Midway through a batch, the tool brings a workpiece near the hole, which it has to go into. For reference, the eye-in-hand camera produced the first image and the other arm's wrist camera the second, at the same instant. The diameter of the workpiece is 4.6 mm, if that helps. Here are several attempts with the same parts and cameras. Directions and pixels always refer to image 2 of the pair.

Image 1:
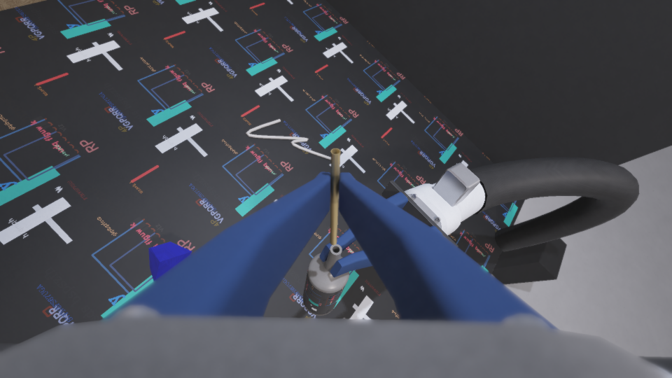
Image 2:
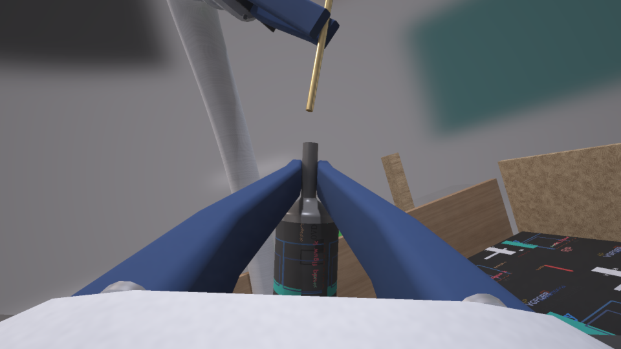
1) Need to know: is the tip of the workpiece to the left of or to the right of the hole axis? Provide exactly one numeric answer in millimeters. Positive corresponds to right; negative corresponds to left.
-1.5

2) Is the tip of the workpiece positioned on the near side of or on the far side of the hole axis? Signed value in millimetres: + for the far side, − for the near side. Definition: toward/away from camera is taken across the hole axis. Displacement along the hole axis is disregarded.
7.4

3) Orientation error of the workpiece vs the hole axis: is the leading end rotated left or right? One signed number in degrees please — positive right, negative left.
-8

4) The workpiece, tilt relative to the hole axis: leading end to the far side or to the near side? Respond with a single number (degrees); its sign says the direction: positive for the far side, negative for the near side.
-4
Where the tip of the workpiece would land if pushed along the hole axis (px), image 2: (308, 145)
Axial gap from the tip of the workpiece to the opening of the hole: 20.9 mm

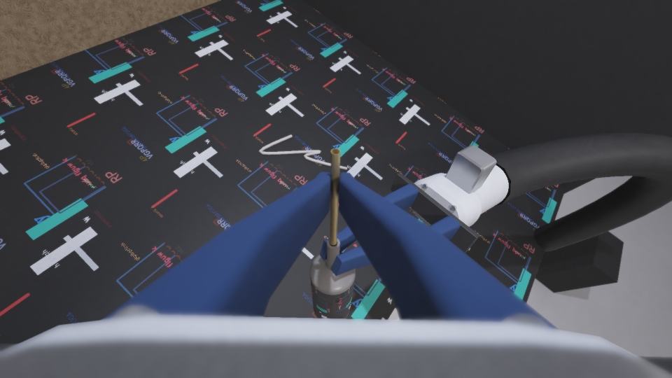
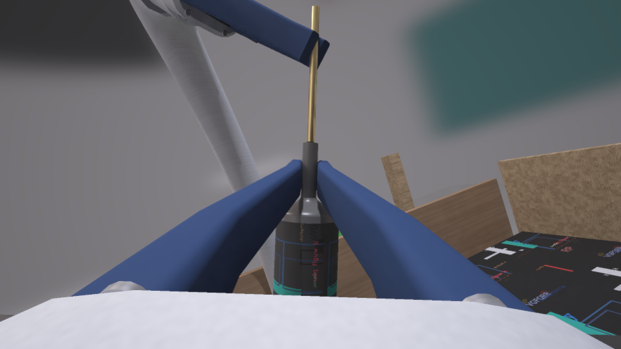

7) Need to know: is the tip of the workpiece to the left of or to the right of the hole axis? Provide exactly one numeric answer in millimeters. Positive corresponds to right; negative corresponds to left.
0.0

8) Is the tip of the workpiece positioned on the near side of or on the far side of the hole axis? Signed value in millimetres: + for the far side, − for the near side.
0.0

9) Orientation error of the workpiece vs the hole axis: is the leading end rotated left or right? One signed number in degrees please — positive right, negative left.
0

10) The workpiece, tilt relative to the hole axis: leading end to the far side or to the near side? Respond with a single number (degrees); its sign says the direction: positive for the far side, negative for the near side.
0
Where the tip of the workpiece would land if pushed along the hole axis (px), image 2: (310, 143)
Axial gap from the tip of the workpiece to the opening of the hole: 0.8 mm

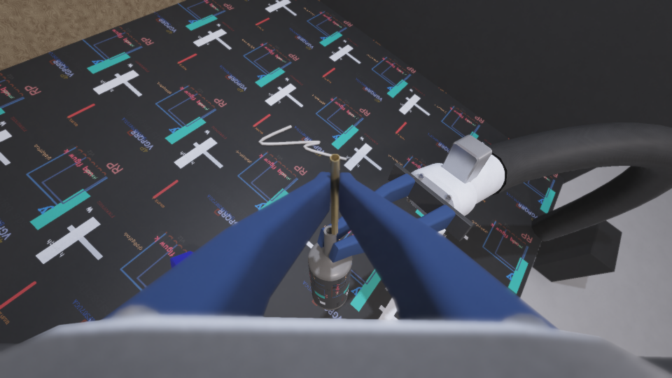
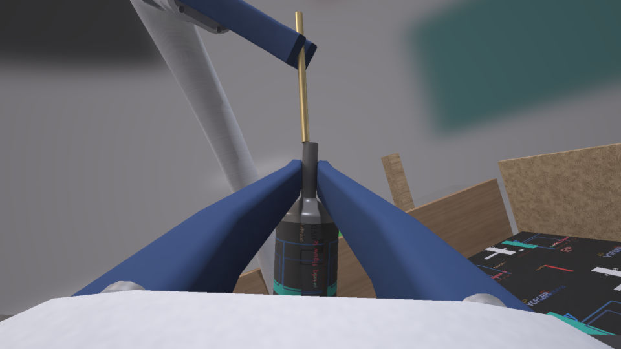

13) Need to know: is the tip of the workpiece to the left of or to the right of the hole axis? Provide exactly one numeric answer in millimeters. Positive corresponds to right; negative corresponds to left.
-2.9

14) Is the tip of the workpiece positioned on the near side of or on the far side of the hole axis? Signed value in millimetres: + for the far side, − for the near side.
-1.7

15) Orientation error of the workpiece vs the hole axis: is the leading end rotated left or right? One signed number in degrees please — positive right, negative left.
5

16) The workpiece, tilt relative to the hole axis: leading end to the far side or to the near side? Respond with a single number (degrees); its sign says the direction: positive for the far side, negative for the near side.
-5
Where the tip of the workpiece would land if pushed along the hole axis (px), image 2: (305, 142)
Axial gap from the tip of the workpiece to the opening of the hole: 0.4 mm

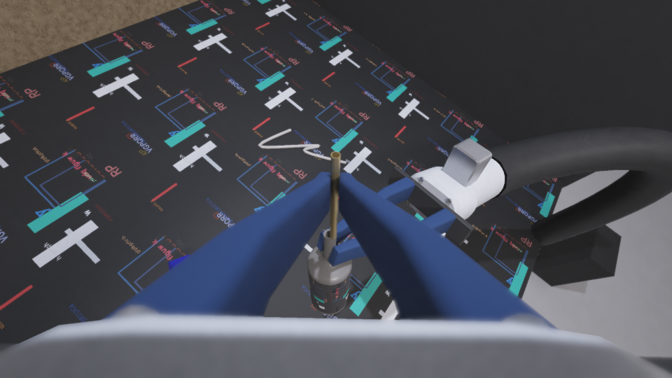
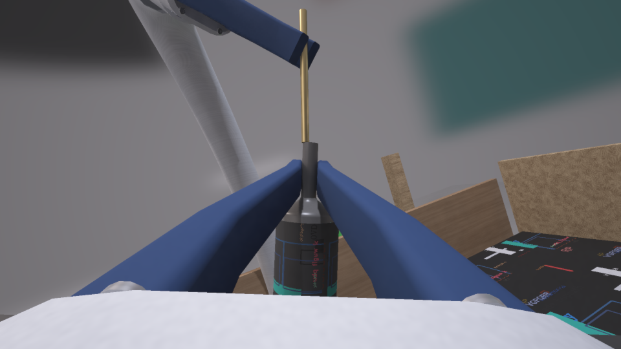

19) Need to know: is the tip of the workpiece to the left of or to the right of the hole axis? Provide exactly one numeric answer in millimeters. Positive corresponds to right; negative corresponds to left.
-3.0

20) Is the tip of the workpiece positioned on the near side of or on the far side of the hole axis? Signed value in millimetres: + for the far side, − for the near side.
-0.7

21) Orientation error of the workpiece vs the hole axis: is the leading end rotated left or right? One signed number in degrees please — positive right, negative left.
3

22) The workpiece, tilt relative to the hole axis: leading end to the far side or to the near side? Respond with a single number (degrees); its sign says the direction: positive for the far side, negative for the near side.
-2
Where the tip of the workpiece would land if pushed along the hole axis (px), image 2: (305, 143)
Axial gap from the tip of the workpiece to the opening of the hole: 0.3 mm

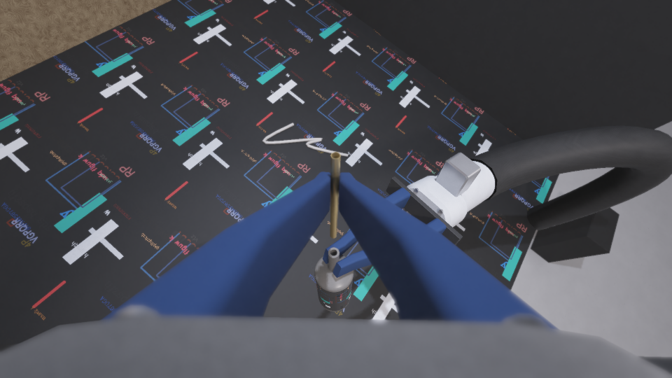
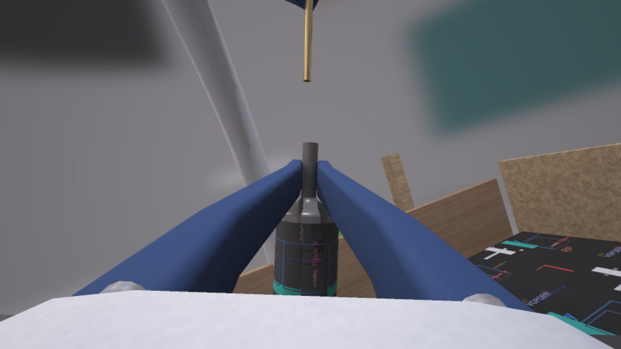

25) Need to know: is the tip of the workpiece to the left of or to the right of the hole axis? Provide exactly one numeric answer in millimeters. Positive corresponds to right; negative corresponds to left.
-3.4

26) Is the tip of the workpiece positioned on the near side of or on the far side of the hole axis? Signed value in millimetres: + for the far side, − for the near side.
2.5

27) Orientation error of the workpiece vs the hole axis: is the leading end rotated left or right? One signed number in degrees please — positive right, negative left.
1

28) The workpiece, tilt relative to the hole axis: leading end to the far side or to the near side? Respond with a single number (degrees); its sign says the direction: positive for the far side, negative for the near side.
1
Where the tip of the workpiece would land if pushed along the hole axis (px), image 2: (304, 143)
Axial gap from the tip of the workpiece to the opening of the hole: 37.0 mm

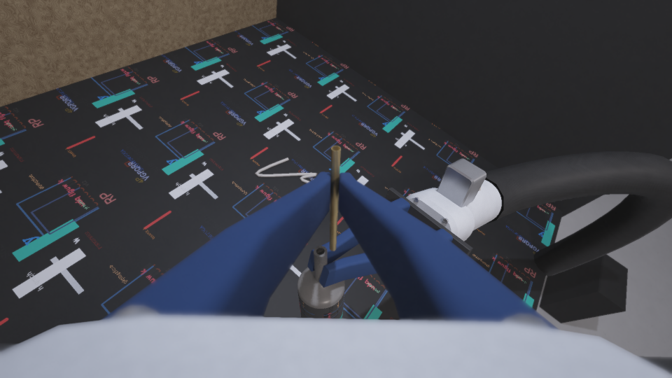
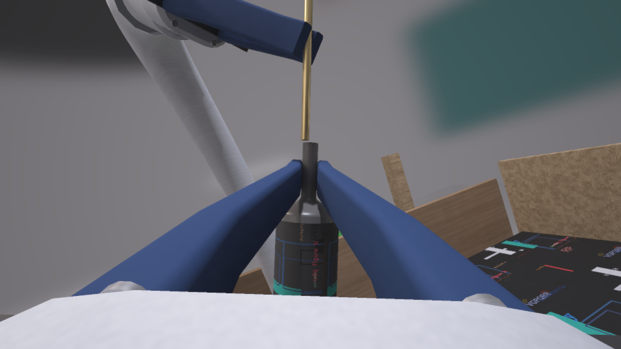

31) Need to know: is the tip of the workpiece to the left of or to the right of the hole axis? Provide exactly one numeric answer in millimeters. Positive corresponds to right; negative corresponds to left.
-3.2

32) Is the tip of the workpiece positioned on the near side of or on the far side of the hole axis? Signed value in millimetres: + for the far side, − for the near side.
-7.7

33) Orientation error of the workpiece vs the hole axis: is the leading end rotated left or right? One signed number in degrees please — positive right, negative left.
1

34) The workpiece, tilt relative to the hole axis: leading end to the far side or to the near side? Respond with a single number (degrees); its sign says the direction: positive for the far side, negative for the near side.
0
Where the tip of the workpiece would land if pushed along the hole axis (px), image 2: (304, 141)
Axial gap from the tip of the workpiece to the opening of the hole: 0.6 mm
